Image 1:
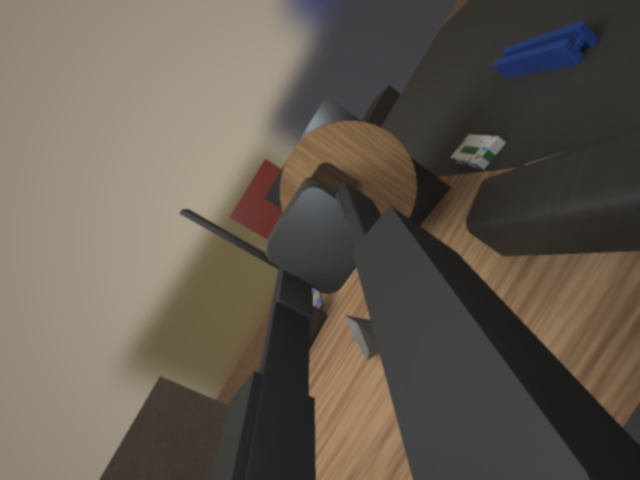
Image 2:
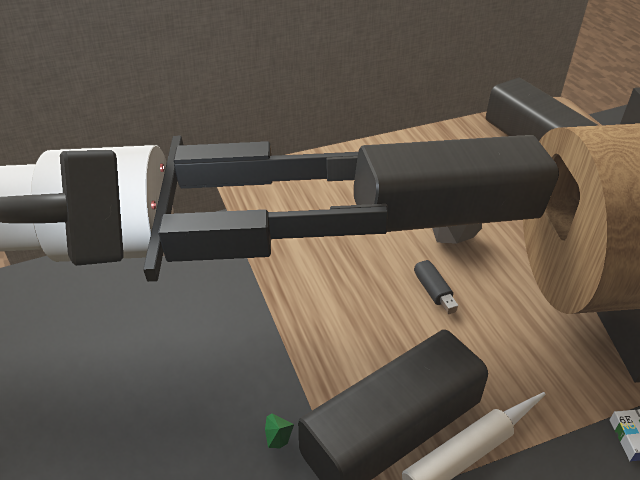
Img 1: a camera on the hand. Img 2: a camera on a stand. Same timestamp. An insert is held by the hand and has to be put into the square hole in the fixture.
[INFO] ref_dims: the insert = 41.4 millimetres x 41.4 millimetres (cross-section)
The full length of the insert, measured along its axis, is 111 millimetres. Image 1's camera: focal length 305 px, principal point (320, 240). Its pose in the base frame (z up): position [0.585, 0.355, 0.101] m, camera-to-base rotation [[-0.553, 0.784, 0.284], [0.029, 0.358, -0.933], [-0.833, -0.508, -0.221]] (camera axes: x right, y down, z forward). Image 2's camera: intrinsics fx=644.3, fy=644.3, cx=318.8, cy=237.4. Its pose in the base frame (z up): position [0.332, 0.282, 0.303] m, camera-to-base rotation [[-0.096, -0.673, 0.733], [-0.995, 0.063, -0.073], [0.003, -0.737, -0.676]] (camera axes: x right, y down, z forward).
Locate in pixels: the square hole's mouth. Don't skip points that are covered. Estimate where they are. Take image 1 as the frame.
(331, 194)

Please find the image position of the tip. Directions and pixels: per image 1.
(315, 209)

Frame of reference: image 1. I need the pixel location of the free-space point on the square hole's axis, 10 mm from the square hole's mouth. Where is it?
(332, 197)

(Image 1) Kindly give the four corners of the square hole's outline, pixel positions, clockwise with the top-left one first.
(324, 158), (366, 187), (337, 227), (296, 201)

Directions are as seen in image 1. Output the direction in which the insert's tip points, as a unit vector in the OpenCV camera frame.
[-0.04, -0.23, 0.97]

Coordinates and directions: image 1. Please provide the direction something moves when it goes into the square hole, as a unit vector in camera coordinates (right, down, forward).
[-0.03, -0.36, 0.93]

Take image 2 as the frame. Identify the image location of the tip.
(536, 176)

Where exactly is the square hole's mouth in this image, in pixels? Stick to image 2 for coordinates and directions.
(558, 197)

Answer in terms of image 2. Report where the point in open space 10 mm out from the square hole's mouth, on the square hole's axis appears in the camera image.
(542, 198)

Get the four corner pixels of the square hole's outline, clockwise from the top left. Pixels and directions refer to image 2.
(554, 149), (581, 192), (562, 246), (539, 202)

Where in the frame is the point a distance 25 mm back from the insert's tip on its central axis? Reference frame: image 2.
(499, 179)

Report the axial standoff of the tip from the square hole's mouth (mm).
10

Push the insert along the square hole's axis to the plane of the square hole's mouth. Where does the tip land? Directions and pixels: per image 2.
(552, 175)

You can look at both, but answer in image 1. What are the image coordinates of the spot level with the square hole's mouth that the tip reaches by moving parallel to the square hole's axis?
(315, 205)

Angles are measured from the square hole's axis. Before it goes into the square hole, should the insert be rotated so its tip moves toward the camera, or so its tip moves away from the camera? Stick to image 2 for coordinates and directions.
It should be rotated so its tip moves toward the camera.

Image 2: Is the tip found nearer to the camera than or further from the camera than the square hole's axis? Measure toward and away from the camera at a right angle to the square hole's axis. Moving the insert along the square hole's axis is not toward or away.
Further

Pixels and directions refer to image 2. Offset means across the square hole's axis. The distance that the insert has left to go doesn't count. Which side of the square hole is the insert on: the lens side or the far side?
the far side

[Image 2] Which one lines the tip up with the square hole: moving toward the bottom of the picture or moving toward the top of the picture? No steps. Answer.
Down

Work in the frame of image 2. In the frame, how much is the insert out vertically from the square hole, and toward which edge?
14 mm, toward the top edge
